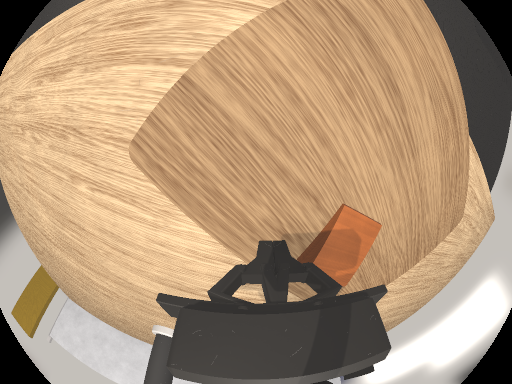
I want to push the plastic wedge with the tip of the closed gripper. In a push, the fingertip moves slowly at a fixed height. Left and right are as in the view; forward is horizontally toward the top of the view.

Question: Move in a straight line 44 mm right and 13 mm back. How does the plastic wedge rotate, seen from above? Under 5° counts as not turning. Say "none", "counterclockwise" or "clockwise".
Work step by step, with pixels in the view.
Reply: The push goes from (271, 245) to (324, 254).
In the view, it goes mostly right.
The center of mass is at (338, 254). Projected to the push's height, it's at (340, 259).
The push's line passes through the center of mass.
Pushing right, through the center of mass, slides it with almost no turn.
Answer: none

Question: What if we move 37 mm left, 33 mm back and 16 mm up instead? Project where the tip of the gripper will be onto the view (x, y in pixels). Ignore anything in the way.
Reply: (223, 286)
